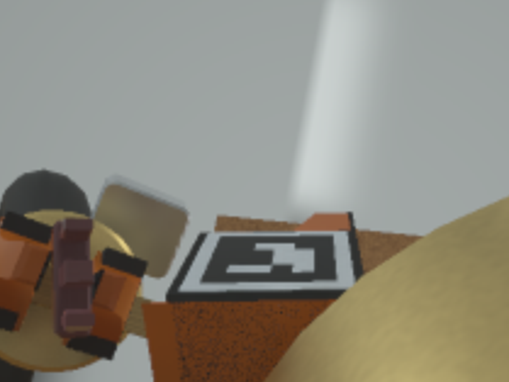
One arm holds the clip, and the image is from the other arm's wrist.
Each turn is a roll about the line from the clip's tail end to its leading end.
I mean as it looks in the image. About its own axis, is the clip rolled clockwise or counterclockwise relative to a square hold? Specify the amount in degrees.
21° counterclockwise
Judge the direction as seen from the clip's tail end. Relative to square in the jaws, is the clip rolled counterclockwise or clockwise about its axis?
clockwise
